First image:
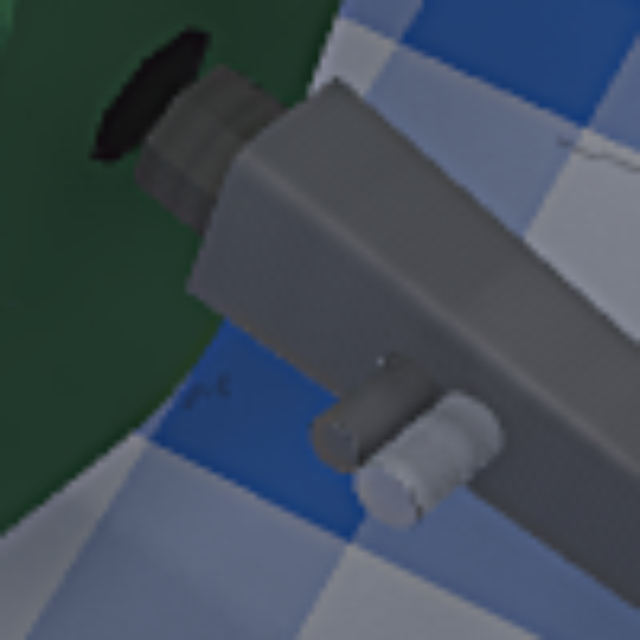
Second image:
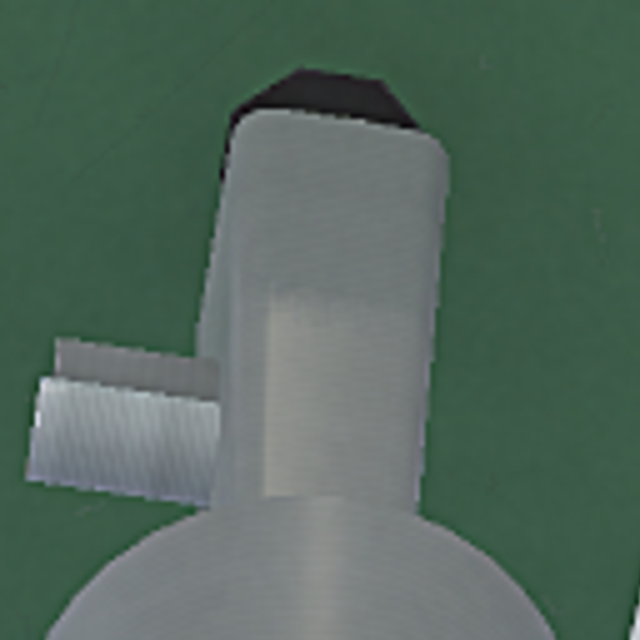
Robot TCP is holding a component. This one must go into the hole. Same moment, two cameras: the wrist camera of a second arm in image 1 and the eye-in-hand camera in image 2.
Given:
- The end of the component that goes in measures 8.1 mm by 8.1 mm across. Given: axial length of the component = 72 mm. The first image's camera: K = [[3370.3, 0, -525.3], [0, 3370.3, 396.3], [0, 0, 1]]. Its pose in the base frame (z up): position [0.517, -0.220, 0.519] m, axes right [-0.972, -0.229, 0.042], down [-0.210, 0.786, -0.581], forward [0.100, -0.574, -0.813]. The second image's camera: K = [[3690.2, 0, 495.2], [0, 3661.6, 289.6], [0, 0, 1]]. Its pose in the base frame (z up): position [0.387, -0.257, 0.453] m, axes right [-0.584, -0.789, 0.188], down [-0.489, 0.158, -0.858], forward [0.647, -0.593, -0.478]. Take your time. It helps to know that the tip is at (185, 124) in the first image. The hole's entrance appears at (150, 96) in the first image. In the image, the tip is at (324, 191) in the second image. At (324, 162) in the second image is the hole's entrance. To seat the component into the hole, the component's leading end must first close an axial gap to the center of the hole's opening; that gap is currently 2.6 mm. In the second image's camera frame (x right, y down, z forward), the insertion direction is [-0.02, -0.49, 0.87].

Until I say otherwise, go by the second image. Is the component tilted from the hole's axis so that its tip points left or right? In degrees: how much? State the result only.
0°
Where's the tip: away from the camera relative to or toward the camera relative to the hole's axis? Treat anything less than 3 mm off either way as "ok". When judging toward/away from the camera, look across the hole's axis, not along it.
ok
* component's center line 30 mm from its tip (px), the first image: (614, 465)
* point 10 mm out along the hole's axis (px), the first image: (286, 203)
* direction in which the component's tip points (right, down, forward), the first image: [-0.66, -0.63, 0.41]
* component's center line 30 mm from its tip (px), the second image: (307, 561)
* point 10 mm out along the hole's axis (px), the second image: (320, 268)
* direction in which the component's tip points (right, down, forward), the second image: [-0.02, -0.49, 0.87]
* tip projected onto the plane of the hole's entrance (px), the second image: (325, 165)
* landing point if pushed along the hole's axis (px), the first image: (150, 97)
